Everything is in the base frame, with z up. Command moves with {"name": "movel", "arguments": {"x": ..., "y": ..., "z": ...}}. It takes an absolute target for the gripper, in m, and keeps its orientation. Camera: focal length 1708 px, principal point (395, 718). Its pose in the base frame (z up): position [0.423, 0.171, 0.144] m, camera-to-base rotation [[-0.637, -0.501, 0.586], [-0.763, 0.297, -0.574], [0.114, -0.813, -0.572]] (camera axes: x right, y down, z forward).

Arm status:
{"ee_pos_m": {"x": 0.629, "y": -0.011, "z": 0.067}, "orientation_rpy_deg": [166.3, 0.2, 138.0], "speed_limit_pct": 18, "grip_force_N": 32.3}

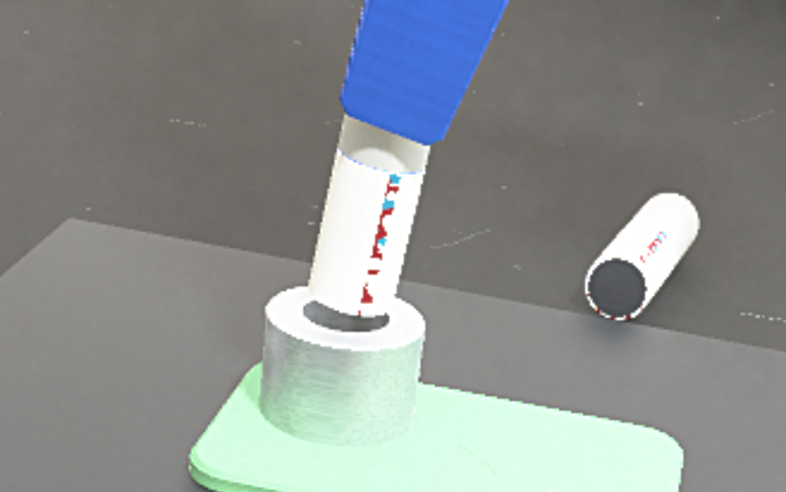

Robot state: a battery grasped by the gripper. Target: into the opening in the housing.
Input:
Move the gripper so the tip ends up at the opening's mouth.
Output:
{"name": "movel", "arguments": {"x": 0.629, "y": -0.011, "z": 0.064}}

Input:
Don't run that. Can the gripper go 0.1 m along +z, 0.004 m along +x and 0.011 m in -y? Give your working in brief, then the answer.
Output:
Now at {"x": 0.629, "y": -0.011, "z": 0.067}
Move by {"x": 0.004, "y": -0.011, "z": 0.100}
x: 0.629 + 0.004 = 0.633
y: -0.011 - 0.011 = -0.022
z: 0.067 + 0.100 = 0.167
=> {"name": "movel", "arguments": {"x": 0.633, "y": -0.022, "z": 0.167}}
